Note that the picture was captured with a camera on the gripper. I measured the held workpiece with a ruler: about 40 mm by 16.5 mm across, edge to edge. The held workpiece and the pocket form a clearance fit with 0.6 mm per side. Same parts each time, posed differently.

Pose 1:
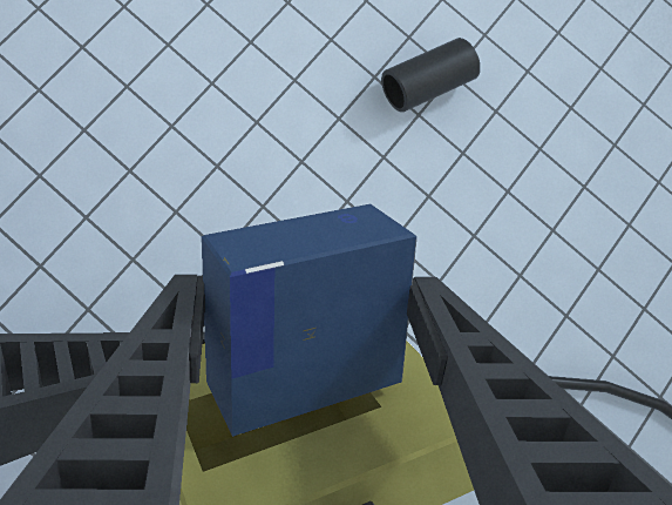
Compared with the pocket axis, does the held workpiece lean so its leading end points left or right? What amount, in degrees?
Right, 1°
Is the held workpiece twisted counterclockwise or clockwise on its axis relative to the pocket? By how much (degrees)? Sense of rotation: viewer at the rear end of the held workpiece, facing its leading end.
Clockwise, 1°
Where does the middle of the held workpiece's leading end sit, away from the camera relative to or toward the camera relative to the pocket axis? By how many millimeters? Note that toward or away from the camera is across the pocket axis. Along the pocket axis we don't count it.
Away, 3.8 mm
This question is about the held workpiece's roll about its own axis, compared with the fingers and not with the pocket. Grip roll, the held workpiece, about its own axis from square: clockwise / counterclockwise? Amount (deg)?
Counterclockwise, 21°
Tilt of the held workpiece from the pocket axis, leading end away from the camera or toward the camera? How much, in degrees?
Toward, 4°
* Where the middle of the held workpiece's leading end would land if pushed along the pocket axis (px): x=303, y=394
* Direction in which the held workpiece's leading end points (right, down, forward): [0.01, 0.94, 0.33]

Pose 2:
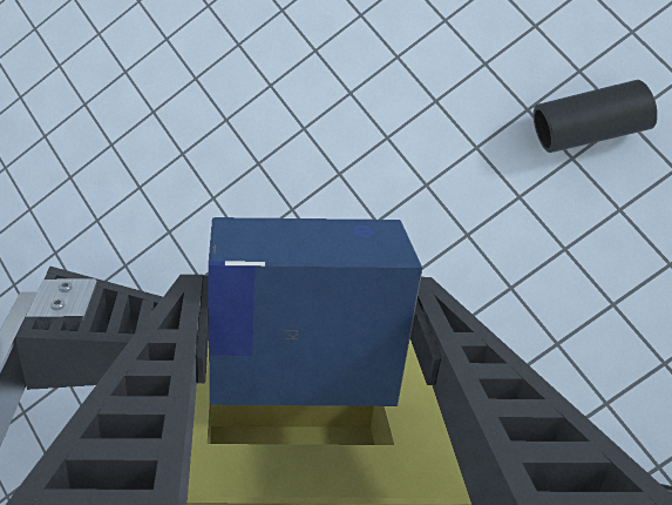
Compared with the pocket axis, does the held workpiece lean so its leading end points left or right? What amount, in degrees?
0°
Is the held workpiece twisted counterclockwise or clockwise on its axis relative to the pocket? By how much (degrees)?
0°
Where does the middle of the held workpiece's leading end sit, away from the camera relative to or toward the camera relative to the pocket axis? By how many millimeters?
0.0 mm
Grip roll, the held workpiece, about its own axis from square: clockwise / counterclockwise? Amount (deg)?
0°
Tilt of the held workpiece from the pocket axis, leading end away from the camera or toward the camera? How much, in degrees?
0°
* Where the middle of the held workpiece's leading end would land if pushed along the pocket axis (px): x=297, y=410
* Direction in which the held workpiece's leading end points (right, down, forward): [-0.02, 0.90, 0.43]

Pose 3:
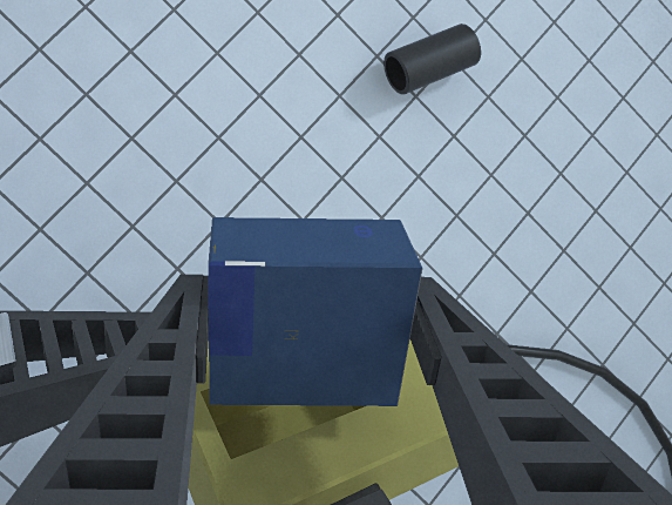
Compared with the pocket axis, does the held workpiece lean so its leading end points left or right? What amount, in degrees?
Right, 6°
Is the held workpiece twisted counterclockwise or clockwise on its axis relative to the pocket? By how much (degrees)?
Clockwise, 25°
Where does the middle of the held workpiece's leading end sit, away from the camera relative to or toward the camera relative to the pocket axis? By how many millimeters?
Toward, 2.3 mm
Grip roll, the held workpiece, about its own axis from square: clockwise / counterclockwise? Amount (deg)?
0°
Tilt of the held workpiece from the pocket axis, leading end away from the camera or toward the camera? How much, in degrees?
Toward, 4°
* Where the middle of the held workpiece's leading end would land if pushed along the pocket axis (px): x=294, y=403
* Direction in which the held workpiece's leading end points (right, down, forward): [-0.02, 0.90, 0.43]

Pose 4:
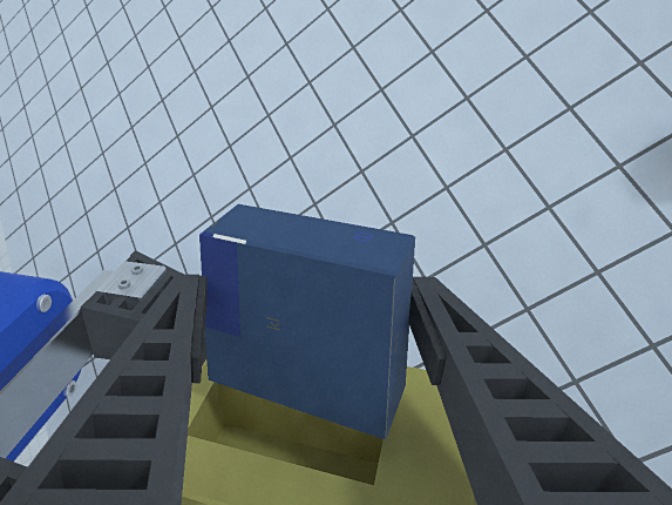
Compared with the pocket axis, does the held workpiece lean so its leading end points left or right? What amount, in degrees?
Left, 4°
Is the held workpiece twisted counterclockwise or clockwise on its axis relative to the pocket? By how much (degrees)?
Clockwise, 6°
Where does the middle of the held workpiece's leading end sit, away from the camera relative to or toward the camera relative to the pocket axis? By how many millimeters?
Away, 4.0 mm
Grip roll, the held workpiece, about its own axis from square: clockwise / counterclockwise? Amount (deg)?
Clockwise, 28°
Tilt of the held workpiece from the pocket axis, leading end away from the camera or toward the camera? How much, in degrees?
Toward, 5°
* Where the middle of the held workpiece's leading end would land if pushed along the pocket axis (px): x=307, y=408
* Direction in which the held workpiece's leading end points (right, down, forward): [0.03, 0.95, 0.32]

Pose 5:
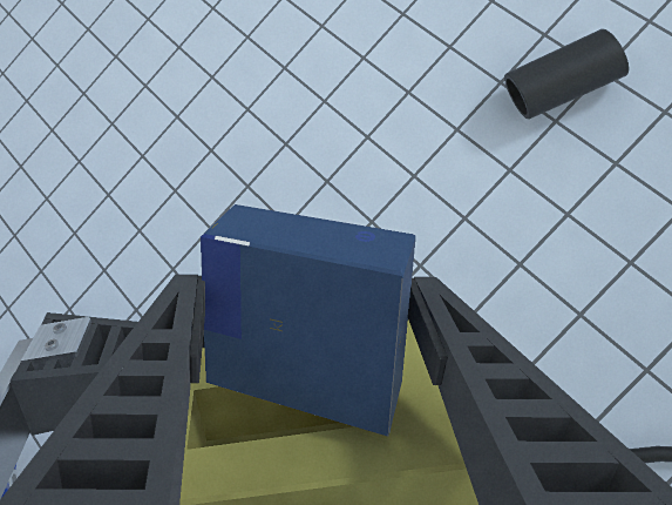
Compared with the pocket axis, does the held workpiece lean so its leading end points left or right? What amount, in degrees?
Left, 9°
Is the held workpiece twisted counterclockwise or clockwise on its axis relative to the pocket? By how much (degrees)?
Clockwise, 23°
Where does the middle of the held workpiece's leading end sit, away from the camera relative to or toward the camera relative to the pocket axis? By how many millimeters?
Toward, 1.3 mm
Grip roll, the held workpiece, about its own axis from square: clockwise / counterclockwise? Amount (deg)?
Clockwise, 23°
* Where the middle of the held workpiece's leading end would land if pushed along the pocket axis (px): x=307, y=404
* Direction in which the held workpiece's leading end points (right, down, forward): [0.01, 0.94, 0.33]
